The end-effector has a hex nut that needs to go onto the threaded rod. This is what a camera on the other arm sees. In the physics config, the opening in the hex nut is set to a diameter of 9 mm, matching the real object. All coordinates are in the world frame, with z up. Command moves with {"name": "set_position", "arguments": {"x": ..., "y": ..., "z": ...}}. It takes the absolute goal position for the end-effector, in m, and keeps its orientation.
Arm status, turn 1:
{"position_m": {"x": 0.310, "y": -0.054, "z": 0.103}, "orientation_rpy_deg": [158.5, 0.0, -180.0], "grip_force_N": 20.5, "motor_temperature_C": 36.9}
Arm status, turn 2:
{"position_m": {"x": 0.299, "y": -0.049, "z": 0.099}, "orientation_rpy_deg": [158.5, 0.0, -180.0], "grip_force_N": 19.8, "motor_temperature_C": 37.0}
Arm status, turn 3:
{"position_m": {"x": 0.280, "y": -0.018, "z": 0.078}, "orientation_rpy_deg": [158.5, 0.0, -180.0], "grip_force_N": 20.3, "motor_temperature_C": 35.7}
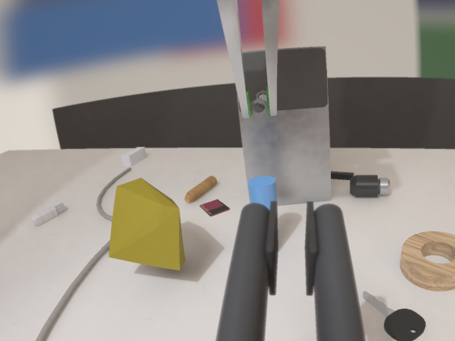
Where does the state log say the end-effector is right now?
{"x": 0.280, "y": -0.018, "z": 0.078}
